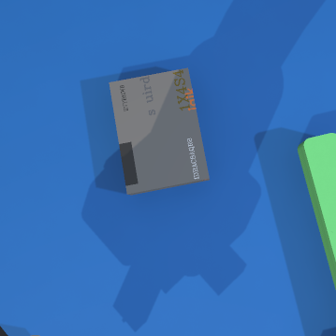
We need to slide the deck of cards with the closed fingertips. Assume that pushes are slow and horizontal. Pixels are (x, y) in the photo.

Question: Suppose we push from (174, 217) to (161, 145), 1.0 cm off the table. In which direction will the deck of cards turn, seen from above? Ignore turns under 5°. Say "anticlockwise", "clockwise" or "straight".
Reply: straight
